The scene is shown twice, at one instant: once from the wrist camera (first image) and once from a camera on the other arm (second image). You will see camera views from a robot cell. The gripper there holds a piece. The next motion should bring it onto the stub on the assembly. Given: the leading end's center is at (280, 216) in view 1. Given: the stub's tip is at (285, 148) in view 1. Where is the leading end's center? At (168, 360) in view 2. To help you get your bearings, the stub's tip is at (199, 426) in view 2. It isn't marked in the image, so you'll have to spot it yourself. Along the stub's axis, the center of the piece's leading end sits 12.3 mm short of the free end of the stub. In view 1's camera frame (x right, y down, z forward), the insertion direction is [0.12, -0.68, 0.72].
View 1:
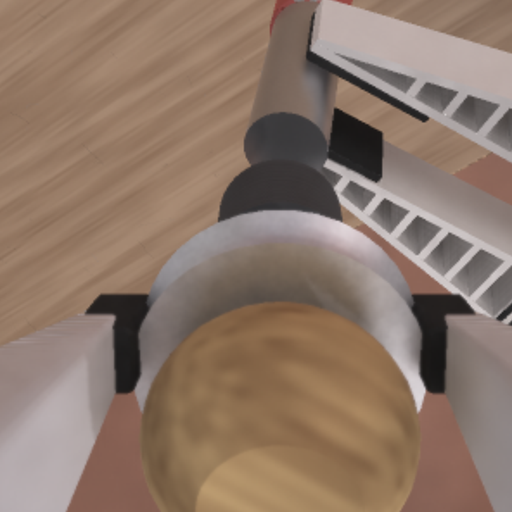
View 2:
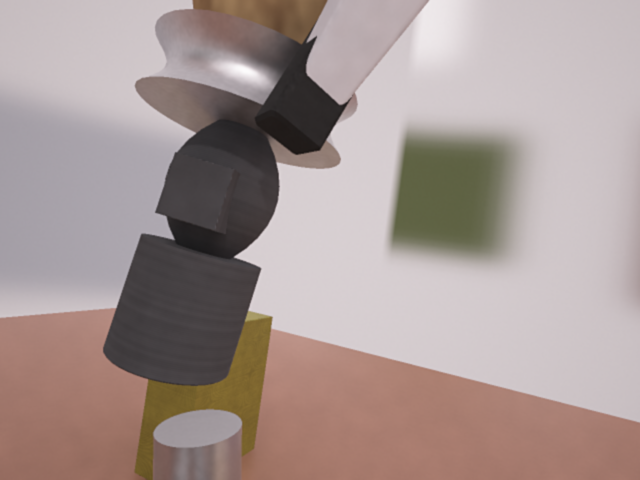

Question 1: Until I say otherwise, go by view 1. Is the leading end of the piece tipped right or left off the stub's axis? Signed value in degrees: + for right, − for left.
-4

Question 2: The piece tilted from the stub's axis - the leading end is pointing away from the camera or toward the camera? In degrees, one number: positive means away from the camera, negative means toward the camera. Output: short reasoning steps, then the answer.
If it were straight, the piece would be seen about 39° from end-on
It's seen about 22° from end-on
Its tail end leans 39 - 22 = 17° toward the camera, so its leading end points away from the camera
=> 17

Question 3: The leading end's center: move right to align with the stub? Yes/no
No

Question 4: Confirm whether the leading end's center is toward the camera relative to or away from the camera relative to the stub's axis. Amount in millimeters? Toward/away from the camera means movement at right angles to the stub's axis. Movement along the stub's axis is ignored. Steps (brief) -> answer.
View 1: leading end at (280, 216), stub at (285, 148)
View 2: leading end at (168, 360), stub at (199, 426)
Let g be the gap along the axis, d the offset away from view 1's camera, and s the offset to the right in view 1
s ≈ 1.3 mm
In view 1 it looks 11.2 mm out along the axis: 0.57 g + 0.82 d - 0.01 s = 11.2
In view 2 it looks 10.7 mm out along the axis: 0.92 g - 0.02 d - 0.39 s = 10.7
Solving: g = 12.3 mm, d = 5.1 mm
=> 5.1 mm away
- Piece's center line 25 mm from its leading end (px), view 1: (280, 282)
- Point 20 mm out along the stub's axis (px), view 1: (271, 220)
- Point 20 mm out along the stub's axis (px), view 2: (200, 311)
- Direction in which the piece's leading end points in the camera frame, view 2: [-0.29, 0.95, -0.06]
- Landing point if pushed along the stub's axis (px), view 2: (167, 434)
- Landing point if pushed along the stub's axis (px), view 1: (288, 173)
